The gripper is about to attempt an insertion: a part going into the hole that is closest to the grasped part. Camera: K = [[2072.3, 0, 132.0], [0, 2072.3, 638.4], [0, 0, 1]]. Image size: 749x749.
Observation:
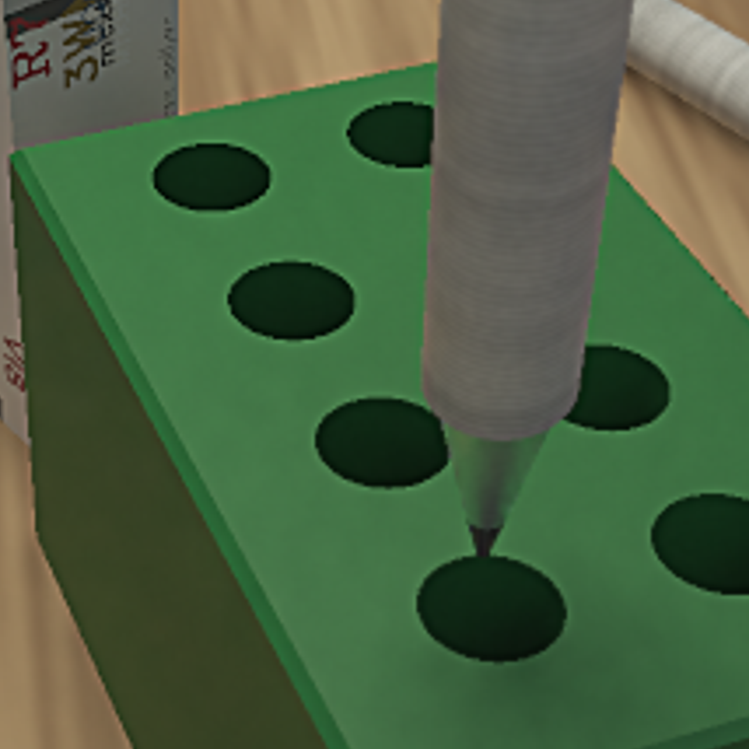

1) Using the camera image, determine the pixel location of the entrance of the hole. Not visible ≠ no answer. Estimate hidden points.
(491, 607)

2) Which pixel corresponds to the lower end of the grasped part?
(482, 552)

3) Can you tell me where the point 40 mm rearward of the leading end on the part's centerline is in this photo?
(530, 64)

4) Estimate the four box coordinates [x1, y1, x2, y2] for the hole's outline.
[416, 554, 566, 662]

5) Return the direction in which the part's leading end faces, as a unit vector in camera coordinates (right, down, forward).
[0.08, 0.57, 0.82]

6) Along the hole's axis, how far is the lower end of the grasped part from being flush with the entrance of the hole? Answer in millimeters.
1.9 mm

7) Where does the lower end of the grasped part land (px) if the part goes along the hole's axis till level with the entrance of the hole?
(479, 572)

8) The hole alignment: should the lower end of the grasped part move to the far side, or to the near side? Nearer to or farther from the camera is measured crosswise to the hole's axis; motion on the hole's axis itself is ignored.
near side

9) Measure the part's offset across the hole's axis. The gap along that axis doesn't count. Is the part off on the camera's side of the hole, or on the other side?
the other side

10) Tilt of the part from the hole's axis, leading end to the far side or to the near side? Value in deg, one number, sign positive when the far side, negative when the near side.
+8

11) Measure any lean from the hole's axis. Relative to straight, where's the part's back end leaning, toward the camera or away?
It's leaning toward the camera.

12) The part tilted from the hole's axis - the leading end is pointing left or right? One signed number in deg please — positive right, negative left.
+2

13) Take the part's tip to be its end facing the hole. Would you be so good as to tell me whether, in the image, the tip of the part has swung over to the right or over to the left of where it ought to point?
It has swung 2° over to the right.
